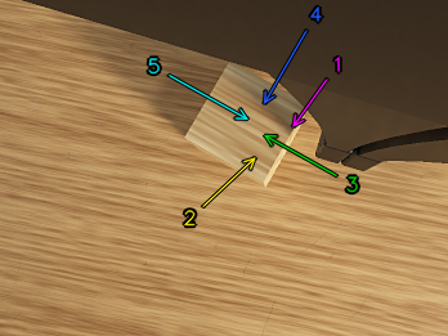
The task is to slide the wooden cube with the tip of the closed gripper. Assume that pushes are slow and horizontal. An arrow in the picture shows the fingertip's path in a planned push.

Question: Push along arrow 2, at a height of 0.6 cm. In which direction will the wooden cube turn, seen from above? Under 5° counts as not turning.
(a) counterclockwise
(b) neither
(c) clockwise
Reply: a
